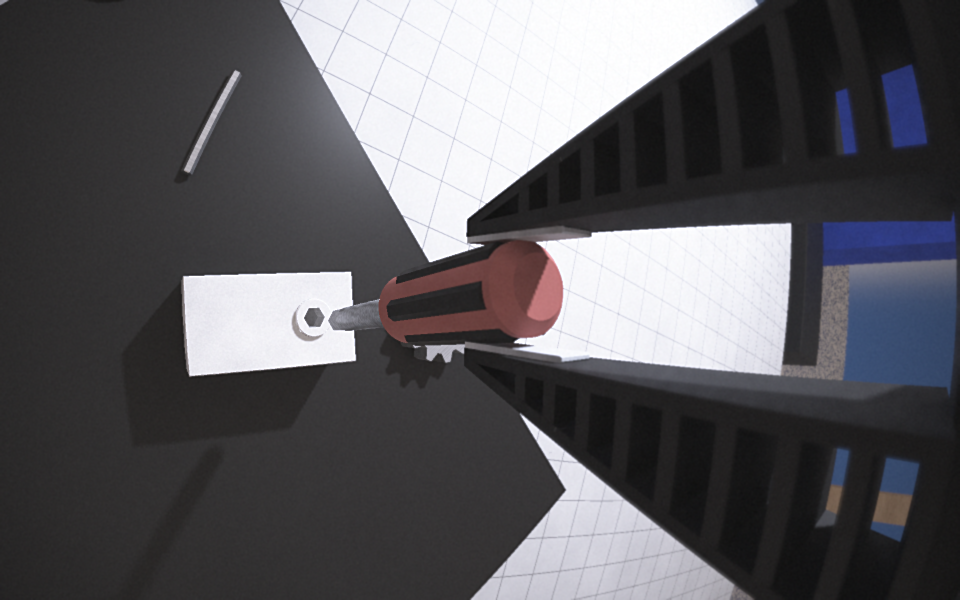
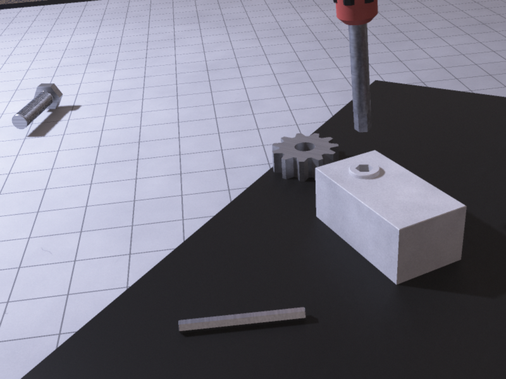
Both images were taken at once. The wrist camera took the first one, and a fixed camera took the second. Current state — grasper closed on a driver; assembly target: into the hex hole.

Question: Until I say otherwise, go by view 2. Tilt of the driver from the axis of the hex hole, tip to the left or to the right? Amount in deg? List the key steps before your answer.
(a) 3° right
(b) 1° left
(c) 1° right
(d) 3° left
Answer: Tip at [363, 129]
50 mm back along its center line: [357, 30]
If it were straight, that would be at [364, 28]
The difference has a component of 6.7 px to the left
At about 2.24 px/mm, that's 6.7 / 2.24 = 3.0 mm
Its tail end leans asin(3.0 / 50) = 3° that way, so its tip points to the right
=> a
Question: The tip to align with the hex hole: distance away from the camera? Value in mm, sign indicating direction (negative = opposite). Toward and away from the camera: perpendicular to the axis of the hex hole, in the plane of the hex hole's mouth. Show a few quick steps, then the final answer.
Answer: View 2: tip at [363, 129], hex hole at [364, 168]
View 1: tip at [338, 320], hex hole at [314, 317]
Let g be the gap along the axis, d the offset away from view 2's camera, and s the offset to the right in view 2
s ≈ -1.0 mm
In view 2 it looks 19.1 mm out along the axis: 0.89 g + 0.46 d = 19.1
In view 1 it looks 8.8 mm out along the axis: 0.29 g + 0.83 d - 0.47 s = 8.8
Solving: g = 19.9 mm, d = 3.1 mm
=> -3.1
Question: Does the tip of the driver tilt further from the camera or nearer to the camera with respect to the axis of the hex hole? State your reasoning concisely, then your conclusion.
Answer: Tip at [363, 129]
50 mm back along its center line: [357, 30]
If it were straight, that would be at [364, 28]
The difference has a component of 1.3 px nearer to the camera
At about 0.62 px/mm, that's 1.3 / 0.62 = 2.1 mm
Its tail end leans asin(2.1 / 50) = 2° that way, so its tip points further from the camera
=> Further
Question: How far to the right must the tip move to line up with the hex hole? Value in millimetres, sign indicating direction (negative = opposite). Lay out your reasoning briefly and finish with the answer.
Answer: Tip at [363, 129], hex hole at [364, 168]
Gap along the axis ≈ 19.9 mm
Pushed straight in, it lands at [362, 165]
Its miss has a component of 1.9 px to the left
Scale that way ≈ 2.01 px/mm
Offset = 1.9 / 2.01 = 0.9 mm
=> +0.9
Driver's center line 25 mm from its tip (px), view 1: [363, 316]
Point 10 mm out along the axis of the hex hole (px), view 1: [321, 318]
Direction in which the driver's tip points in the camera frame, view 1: [-0.58, 0.09, 0.81]
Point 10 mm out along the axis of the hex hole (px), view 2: [364, 150]
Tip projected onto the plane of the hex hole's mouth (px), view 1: [321, 319]
